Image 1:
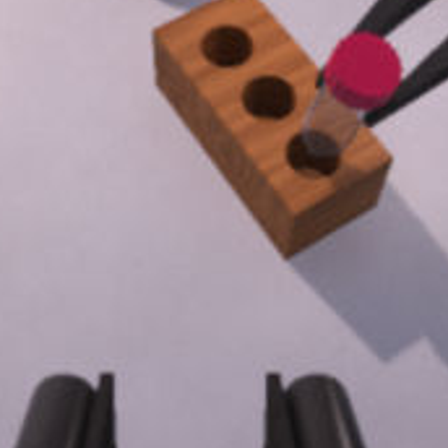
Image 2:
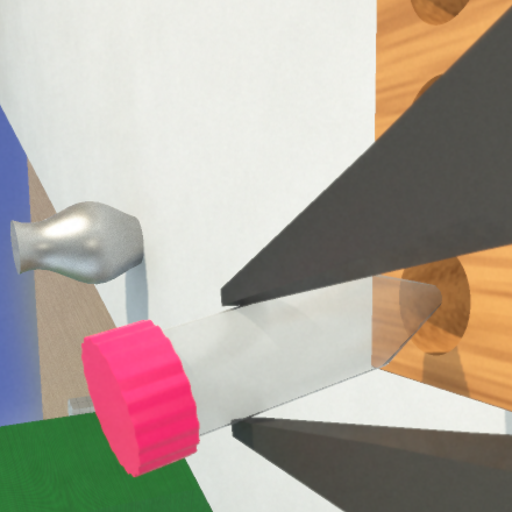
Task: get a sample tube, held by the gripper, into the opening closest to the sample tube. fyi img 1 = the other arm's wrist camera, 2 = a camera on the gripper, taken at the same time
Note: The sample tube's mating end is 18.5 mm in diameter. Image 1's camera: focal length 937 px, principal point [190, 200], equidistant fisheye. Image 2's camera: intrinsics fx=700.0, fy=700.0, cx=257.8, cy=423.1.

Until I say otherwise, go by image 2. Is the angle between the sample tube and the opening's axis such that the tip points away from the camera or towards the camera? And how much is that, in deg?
1 deg away

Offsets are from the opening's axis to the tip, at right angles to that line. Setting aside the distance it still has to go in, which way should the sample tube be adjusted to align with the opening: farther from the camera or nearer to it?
Farther

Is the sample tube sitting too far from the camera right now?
No

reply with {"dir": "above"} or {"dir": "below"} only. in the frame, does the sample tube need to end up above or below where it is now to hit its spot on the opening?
{"dir": "below"}

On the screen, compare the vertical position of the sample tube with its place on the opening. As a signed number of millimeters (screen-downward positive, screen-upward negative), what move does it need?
+0.8 mm
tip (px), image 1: [314, 150]
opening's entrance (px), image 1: [313, 154]
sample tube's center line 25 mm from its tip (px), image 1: [332, 121]
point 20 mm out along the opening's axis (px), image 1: [320, 125]
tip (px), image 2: [433, 296]
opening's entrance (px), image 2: [432, 300]
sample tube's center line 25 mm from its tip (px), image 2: [328, 332]
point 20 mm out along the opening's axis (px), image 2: [345, 310]
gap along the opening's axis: 0.6 mm
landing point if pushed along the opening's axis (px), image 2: [436, 296]
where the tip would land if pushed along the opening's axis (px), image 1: [314, 150]

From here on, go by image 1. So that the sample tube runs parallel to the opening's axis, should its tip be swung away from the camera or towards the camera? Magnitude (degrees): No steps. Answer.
5 deg towards
